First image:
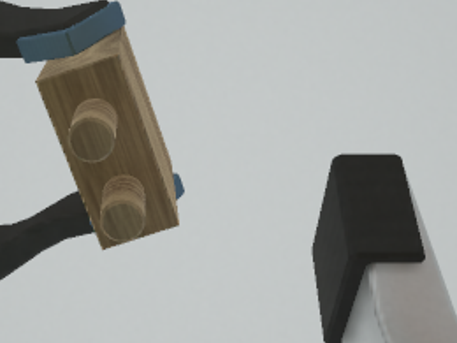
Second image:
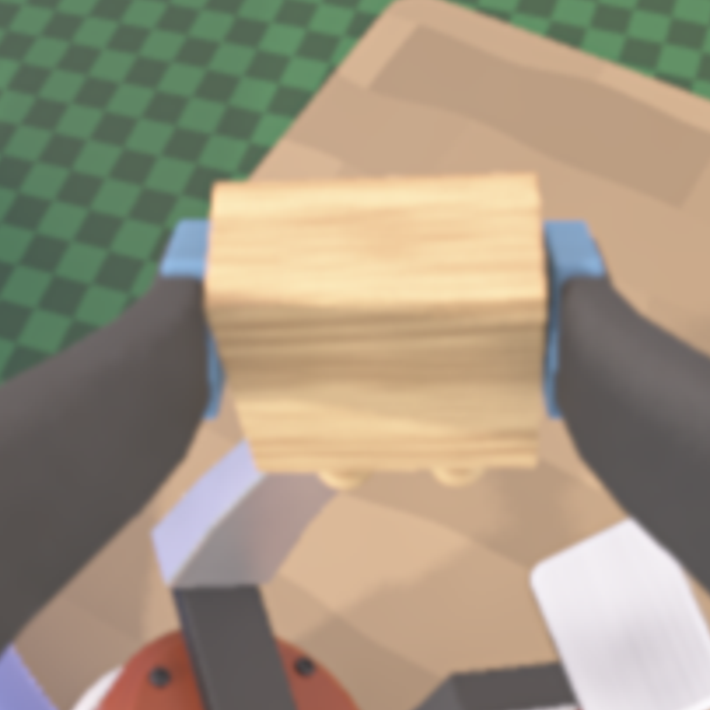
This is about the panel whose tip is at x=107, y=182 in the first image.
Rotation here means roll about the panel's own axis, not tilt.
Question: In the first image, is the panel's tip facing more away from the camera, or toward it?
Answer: toward
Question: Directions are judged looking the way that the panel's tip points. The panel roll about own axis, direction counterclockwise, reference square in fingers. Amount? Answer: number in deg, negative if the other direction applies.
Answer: 0
